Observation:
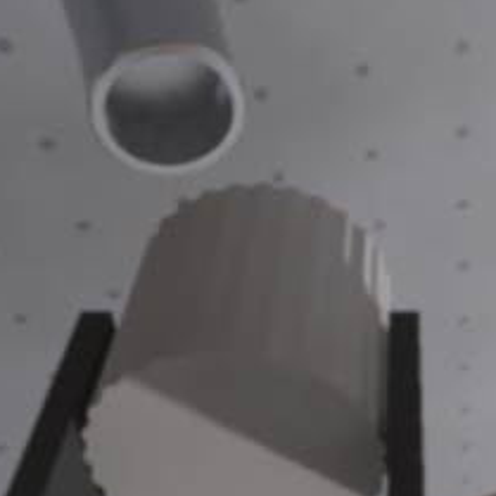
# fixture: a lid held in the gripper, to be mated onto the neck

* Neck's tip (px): (170,112)
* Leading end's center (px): (267,290)
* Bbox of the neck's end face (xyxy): [92, 44, 244, 174]
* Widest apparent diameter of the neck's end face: 152 px
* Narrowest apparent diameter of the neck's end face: 130 px
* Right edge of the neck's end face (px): (243,96)
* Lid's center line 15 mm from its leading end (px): (251,382)
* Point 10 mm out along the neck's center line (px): (182,158)
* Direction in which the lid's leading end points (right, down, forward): [0.00, -0.67, 0.74]
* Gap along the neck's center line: 32.9 mm
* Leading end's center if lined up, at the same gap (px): (214,284)
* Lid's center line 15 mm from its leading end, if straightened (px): (297,391)
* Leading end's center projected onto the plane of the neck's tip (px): (215,121)
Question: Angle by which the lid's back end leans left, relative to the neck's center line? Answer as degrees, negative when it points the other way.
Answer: +16
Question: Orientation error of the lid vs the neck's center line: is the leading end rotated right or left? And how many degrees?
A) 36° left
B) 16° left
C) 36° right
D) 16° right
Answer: D
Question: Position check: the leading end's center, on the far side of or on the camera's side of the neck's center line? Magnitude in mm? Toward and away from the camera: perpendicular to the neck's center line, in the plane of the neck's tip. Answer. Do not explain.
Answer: 2.8 mm to the far side
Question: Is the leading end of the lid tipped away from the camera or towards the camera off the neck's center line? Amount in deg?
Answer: 10° away
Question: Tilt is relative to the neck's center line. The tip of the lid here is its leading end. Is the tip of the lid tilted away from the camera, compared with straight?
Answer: Yes
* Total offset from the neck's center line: 6.0 mm
